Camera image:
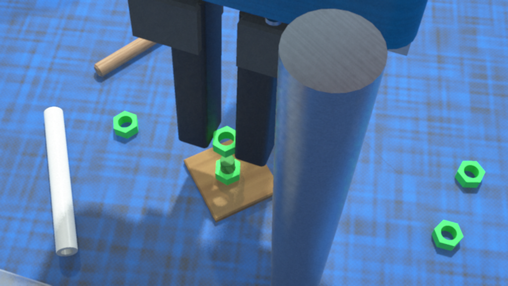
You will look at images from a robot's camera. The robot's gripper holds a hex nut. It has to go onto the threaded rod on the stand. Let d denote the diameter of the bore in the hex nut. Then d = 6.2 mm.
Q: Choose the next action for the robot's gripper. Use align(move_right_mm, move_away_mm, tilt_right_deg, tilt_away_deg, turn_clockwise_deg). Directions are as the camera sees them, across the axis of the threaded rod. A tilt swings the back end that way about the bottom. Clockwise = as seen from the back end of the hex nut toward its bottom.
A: align(0.0, 0.0, 0, 0, 0)

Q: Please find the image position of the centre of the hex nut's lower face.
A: x=226, y=145

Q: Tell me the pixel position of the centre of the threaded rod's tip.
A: x=227, y=160

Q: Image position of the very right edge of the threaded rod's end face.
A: x=234, y=159

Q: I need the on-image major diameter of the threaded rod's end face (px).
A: 15

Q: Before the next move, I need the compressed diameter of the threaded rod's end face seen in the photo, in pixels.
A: 13

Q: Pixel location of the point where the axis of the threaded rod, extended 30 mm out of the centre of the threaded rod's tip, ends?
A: x=224, y=117

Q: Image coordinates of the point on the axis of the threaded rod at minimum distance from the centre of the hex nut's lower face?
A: x=226, y=145

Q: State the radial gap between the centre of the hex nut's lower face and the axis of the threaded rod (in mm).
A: 0.0
